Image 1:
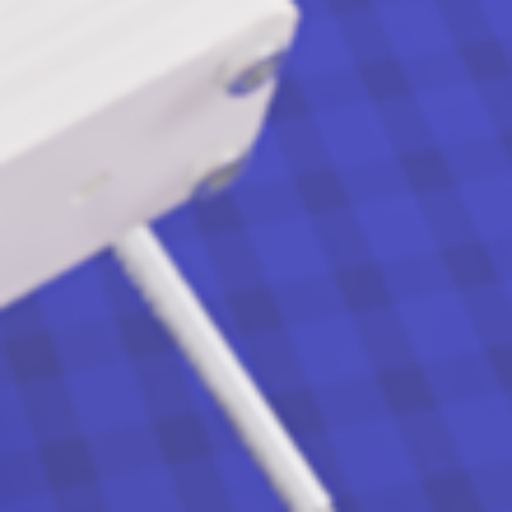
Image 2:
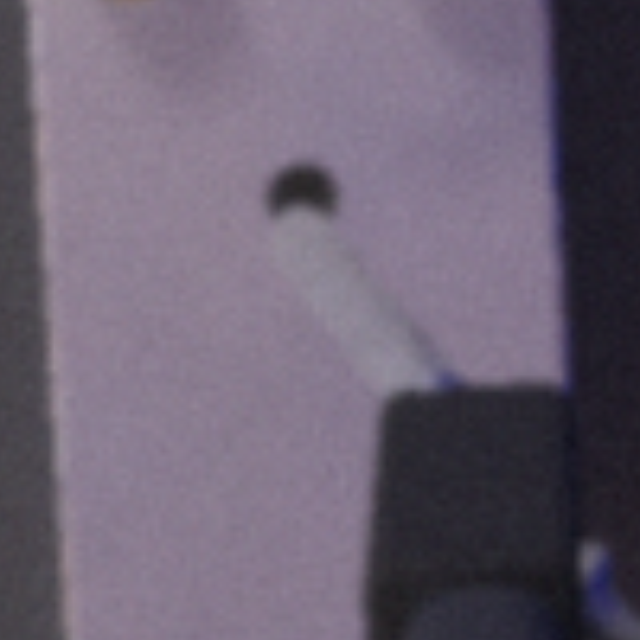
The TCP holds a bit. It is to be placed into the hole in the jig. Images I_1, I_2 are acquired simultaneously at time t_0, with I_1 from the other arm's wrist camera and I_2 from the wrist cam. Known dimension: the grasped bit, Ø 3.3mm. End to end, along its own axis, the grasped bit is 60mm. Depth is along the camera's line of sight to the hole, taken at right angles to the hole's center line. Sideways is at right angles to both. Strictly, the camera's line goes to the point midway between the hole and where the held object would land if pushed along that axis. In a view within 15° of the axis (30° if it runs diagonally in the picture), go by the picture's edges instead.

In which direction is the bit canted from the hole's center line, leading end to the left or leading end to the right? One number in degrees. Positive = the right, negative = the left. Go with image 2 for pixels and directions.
-14

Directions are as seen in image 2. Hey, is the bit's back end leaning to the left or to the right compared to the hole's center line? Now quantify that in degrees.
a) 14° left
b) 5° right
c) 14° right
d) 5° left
c

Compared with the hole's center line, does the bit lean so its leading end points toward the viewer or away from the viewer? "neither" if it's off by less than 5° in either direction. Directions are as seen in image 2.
neither

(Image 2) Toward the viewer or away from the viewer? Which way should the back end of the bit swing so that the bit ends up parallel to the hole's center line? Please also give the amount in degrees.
away, 2°

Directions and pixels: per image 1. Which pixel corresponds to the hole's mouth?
[91, 188]

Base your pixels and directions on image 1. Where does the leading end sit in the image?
[126, 233]

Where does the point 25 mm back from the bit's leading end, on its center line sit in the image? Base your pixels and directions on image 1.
[299, 494]

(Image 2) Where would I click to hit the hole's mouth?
[303, 199]

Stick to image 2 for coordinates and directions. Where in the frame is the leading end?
[298, 235]

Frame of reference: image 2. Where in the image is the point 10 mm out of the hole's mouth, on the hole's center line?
[301, 262]

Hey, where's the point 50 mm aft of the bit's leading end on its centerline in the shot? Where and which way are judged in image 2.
[602, 608]

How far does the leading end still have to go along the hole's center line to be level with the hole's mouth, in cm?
0.5 cm

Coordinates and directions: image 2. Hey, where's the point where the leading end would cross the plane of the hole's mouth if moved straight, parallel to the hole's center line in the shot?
[299, 203]

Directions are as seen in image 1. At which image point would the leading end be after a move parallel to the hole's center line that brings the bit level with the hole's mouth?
[89, 188]

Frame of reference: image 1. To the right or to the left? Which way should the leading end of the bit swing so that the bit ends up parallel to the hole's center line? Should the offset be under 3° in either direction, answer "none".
left

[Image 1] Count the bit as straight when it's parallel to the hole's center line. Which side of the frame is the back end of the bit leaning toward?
Left
